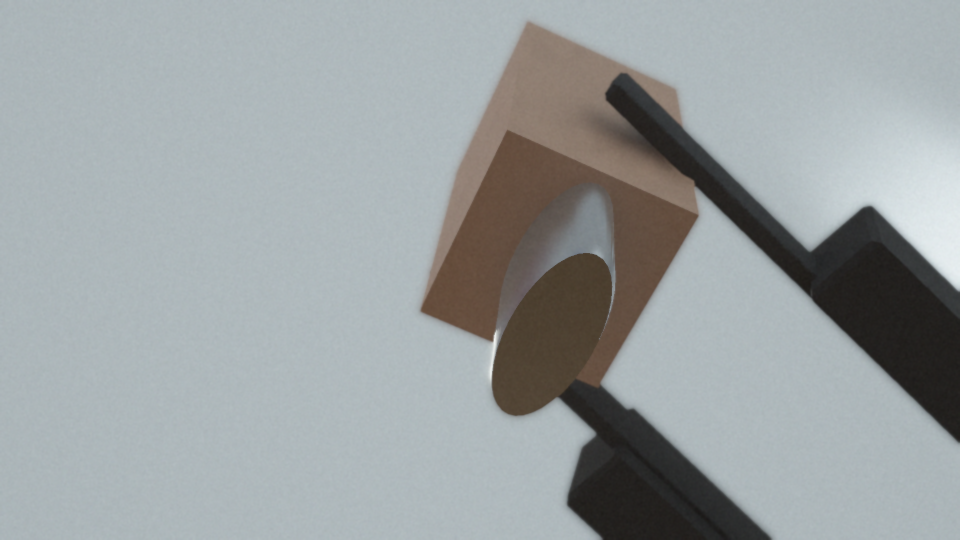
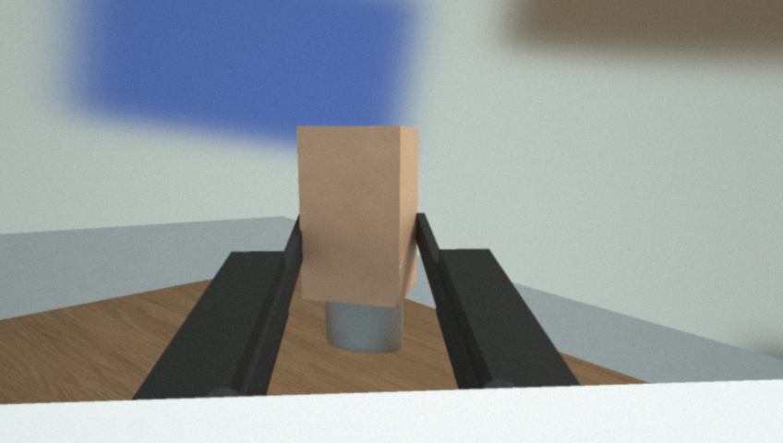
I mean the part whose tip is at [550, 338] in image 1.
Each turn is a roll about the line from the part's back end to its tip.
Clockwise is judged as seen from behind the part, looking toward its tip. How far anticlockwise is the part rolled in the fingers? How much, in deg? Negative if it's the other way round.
-17
